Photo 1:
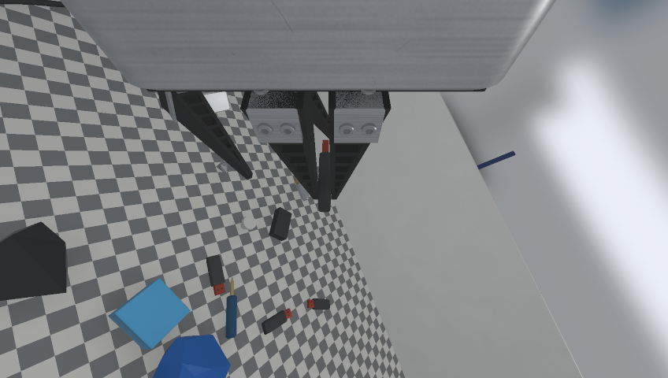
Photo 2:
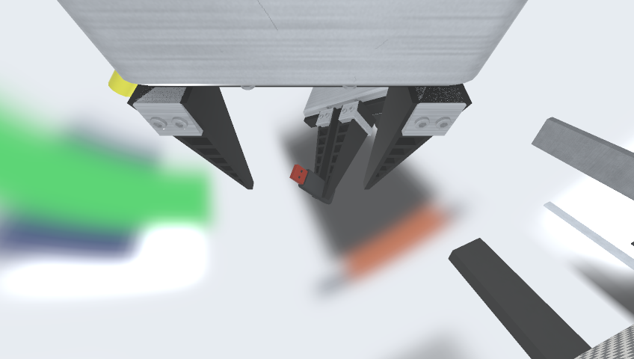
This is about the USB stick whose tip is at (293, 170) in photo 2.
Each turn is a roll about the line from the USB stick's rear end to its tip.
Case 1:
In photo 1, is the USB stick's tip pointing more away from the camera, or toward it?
Away
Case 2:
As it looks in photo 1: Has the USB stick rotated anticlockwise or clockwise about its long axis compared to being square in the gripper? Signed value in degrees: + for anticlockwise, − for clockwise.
-2
